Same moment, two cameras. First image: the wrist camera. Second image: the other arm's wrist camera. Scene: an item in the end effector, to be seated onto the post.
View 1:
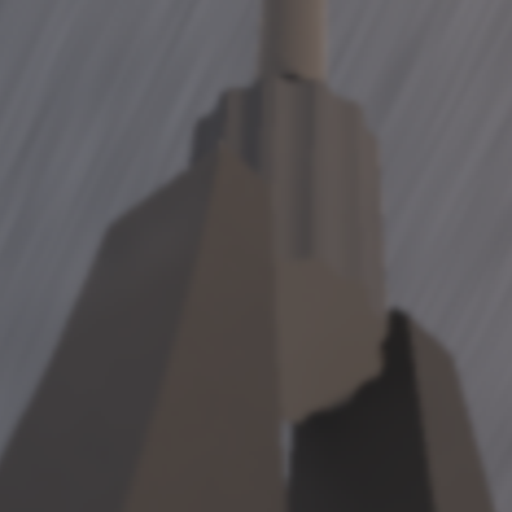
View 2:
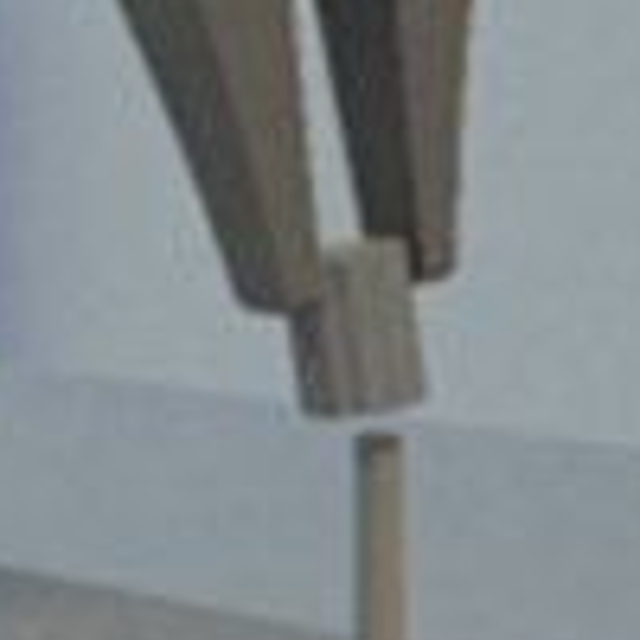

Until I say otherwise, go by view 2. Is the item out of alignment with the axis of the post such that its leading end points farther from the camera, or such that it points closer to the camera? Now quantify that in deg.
0 degrees
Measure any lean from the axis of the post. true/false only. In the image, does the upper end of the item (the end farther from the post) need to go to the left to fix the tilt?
false
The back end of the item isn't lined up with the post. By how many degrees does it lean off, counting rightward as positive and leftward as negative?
-9°
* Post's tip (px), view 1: (288, 107)
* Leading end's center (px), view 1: (284, 153)
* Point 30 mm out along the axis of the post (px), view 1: (275, 361)
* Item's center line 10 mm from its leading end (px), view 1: (281, 248)
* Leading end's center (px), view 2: (364, 404)
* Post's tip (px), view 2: (378, 437)
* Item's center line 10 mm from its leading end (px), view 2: (351, 320)
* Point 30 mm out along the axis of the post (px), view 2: (378, 185)
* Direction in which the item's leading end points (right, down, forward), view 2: [0.15, 0.99, -0.06]
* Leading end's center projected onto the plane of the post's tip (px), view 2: (364, 436)
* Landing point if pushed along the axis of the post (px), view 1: (285, 126)
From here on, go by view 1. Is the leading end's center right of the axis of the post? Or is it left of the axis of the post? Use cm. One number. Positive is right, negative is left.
-0.01
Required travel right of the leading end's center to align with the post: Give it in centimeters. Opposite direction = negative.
0.01
